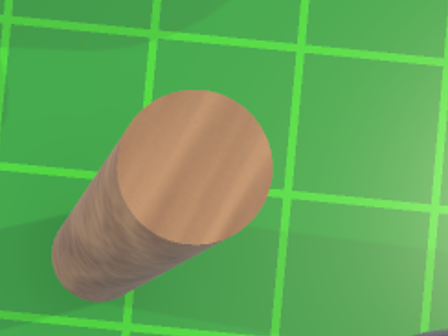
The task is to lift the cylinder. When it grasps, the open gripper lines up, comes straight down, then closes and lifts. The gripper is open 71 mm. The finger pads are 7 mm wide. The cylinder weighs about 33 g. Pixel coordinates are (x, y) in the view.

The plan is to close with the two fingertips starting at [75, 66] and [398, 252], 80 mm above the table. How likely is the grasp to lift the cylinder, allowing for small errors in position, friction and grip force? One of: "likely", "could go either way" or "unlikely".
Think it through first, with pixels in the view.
Way in: clear.
The fingers overlap it by 27 mm from their tips.
They only catch its edge, so the first finger pushes it aside.
Answer: unlikely
